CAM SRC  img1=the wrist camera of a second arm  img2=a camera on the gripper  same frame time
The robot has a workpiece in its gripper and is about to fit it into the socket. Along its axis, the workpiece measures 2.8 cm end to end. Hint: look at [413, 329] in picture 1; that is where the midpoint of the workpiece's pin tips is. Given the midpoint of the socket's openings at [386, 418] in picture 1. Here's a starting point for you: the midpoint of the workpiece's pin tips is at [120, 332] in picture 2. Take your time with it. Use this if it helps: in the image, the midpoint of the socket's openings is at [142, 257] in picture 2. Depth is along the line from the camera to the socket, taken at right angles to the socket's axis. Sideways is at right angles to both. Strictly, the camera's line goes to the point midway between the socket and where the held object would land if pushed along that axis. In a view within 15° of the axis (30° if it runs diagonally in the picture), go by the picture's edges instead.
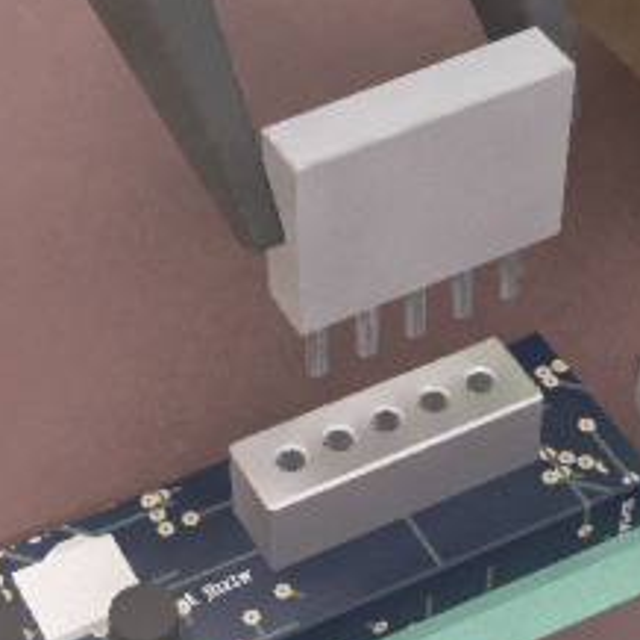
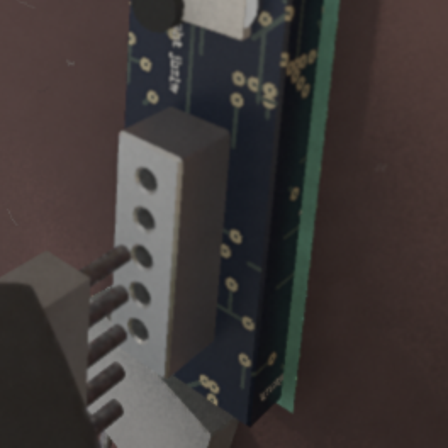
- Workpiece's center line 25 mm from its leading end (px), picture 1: [418, 126]
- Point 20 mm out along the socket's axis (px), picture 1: [388, 268]
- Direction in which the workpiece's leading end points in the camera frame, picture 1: [0.10, 0.66, 0.74]
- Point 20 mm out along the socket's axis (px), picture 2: [16, 340]
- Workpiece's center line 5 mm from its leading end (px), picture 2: [89, 354]
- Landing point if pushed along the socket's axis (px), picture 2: [160, 303]
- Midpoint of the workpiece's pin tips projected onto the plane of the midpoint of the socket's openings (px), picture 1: [412, 380]
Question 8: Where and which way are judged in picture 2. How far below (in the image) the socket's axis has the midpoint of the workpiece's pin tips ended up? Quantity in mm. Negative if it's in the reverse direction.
5
